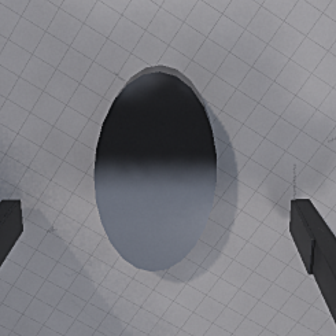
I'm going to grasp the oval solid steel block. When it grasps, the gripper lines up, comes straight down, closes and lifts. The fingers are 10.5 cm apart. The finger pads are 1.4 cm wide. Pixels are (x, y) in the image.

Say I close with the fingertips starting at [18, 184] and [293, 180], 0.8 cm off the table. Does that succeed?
Yes
